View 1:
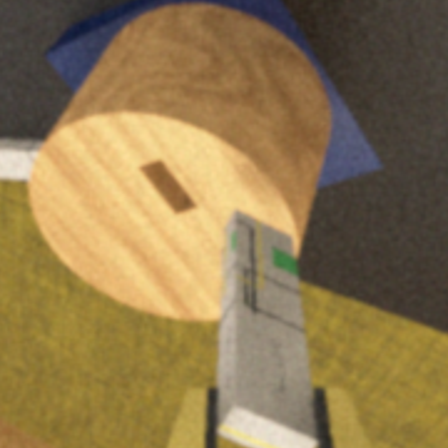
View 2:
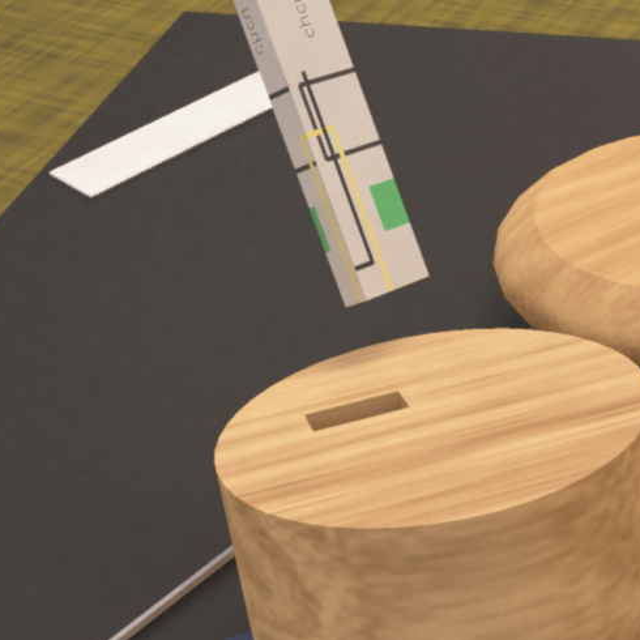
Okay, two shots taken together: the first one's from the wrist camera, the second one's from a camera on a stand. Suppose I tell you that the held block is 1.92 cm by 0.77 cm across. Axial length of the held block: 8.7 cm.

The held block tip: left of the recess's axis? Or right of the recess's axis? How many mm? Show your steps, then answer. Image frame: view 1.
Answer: Tip at (257, 232), recess at (168, 187)
Gap along the axis ≈ 13.9 mm
Pushed straight in, it lands at (268, 201)
Its miss has a component of 97.6 px right
Scale that way ≈ 3.25 px/mm
Offset = 97.6 / 3.25 = 30.0 mm
=> Right, 30.0 mm
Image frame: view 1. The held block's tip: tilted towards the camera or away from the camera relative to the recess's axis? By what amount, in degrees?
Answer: Away, 20°
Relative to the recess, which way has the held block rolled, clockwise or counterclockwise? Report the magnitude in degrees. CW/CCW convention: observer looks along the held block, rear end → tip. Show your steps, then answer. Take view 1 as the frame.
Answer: Across its tip, its midline runs from (229, 218) to (286, 246)
Matched to the recess, that would run from (241, 207) to (274, 257)
So it's rolled about 31° counterclockwise
=> Counterclockwise, 31°
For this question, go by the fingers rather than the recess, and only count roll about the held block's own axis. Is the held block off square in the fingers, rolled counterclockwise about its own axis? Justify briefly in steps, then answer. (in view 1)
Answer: Across its tip, its midline runs from (229, 218) to (286, 246)
Square in the fingers, that would run from (225, 232) to (290, 232)
So it's rolled about 28° clockwise
=> No
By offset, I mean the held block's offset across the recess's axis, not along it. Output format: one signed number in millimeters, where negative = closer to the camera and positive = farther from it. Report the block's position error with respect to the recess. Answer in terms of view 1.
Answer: -10.3
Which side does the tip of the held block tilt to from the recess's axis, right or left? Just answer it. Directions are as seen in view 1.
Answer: Left
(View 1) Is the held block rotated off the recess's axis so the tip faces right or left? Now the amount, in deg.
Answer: Left, 8°
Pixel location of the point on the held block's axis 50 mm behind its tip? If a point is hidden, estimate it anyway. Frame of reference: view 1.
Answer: (262, 330)
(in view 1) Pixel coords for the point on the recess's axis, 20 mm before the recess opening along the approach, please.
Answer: (148, 231)
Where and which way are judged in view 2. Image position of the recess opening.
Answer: (356, 411)
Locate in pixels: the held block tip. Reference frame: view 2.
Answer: (387, 291)
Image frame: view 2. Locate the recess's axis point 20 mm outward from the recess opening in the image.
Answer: (340, 324)
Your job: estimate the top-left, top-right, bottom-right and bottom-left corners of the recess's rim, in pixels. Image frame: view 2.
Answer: (303, 414), (398, 390), (409, 407), (313, 431)
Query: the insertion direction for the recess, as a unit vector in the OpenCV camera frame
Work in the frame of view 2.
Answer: [0.15, 0.90, 0.41]
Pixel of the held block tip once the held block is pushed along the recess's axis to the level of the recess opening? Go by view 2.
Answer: (397, 348)
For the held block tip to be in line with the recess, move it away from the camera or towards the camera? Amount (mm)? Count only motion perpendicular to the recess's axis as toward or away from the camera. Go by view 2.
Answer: Towards, 29.7 mm
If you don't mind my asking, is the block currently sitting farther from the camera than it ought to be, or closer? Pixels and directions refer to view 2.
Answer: farther
